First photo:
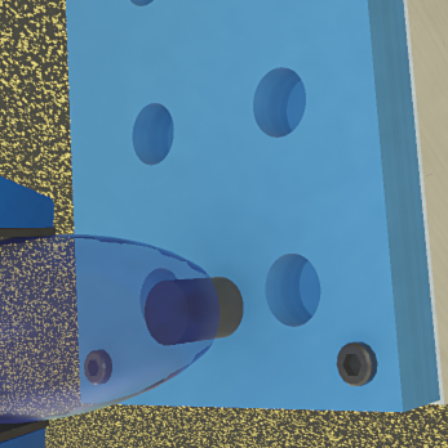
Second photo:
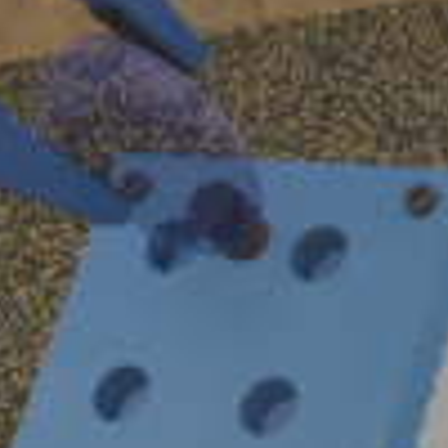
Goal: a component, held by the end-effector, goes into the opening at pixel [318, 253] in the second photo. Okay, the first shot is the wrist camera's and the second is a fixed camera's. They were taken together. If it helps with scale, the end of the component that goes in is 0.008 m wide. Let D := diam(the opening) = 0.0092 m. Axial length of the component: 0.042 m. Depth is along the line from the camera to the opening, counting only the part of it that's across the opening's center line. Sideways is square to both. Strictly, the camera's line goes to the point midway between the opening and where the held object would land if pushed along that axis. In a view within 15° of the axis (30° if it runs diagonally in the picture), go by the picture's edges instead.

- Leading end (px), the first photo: (222, 306)
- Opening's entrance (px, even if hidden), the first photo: (161, 300)
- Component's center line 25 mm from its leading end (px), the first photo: (56, 324)
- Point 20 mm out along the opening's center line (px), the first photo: (33, 311)
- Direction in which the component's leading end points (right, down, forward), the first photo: [0.58, 0.06, 0.81]
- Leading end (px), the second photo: (246, 239)
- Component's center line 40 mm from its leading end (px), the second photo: (91, 83)
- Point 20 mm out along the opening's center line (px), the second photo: (247, 180)
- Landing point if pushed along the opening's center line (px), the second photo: (247, 239)
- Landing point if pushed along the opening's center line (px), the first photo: (223, 306)

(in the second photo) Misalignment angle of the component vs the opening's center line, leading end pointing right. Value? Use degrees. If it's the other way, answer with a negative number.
0

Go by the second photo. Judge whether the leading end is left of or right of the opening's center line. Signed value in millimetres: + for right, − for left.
-6

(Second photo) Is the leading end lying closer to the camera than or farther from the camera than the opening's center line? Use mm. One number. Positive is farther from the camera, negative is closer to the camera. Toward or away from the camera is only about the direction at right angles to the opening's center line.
11

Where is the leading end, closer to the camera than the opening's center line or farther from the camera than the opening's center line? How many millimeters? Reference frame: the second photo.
Farther, 11 mm
